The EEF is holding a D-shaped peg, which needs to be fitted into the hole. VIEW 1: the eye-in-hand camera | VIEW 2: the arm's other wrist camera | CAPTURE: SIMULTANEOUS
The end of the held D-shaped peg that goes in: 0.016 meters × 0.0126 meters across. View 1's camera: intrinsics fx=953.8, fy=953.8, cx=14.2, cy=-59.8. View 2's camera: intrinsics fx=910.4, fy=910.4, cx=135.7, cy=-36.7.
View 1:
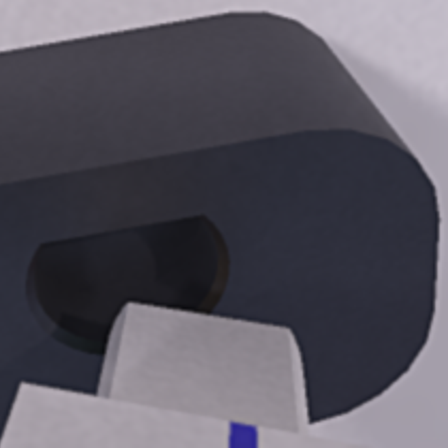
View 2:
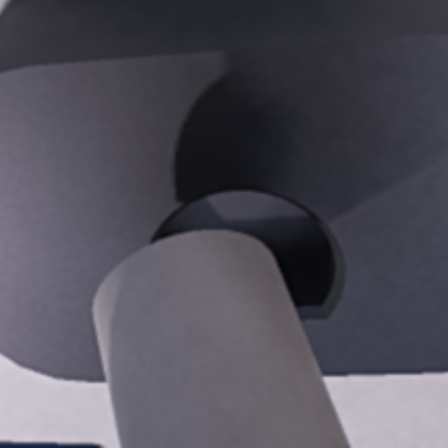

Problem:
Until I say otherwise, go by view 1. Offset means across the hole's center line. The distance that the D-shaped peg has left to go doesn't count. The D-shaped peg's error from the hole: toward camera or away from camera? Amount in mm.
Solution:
Away from camera, 4.6 mm.

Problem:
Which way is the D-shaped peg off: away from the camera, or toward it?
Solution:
away

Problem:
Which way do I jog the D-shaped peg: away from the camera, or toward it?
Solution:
toward

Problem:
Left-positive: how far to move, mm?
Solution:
4.0 mm

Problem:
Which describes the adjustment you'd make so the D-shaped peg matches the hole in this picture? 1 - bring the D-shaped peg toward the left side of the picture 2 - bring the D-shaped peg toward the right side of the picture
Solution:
1

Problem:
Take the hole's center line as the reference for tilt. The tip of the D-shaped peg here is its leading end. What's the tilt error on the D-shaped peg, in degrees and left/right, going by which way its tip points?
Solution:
13.3° right

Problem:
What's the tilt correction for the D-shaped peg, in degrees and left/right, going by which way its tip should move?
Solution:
13.3° left

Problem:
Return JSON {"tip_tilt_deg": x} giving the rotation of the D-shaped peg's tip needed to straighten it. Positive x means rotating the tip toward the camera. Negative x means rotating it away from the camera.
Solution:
{"tip_tilt_deg": 18.8}

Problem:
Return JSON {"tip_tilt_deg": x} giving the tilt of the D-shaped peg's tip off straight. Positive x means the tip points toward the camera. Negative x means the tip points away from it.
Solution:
{"tip_tilt_deg": -18.8}

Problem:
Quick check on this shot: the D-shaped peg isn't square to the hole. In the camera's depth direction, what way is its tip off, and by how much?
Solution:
Away from the camera, 18.8°

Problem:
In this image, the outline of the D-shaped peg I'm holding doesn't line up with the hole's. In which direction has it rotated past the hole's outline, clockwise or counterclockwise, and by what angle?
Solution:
Clockwise, 9.7°.
